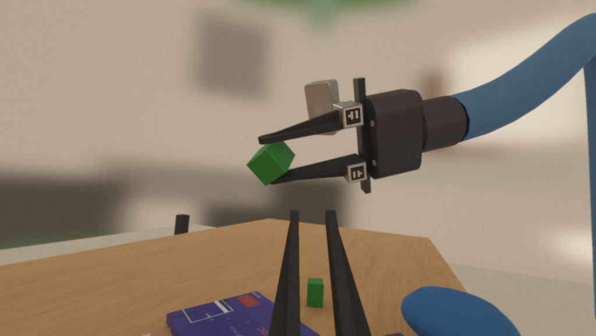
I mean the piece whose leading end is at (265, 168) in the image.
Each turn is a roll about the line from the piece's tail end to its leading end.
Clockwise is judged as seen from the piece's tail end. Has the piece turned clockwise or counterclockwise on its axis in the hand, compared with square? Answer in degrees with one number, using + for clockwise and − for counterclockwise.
30
